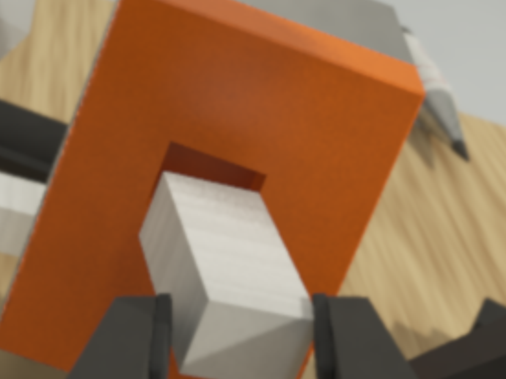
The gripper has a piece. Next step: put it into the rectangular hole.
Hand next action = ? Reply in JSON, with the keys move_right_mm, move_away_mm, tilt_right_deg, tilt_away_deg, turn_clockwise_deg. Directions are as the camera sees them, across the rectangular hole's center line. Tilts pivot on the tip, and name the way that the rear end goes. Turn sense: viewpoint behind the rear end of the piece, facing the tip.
{"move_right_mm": 0.7, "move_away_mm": 1.7, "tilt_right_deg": -13, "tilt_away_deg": -4, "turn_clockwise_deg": 0}

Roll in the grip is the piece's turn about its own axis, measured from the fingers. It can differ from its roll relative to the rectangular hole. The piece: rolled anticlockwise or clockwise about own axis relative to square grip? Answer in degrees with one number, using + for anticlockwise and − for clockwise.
-21

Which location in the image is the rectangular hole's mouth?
(206, 190)

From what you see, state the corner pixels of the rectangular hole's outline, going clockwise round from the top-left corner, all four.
(170, 140), (267, 174), (240, 238), (144, 205)

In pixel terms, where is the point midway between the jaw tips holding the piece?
(241, 311)

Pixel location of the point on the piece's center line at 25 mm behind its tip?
(243, 329)

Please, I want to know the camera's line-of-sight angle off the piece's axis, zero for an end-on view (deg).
33°

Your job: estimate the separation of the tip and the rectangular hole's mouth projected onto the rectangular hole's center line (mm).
11.0 mm

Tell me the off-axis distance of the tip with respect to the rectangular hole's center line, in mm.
1.9 mm
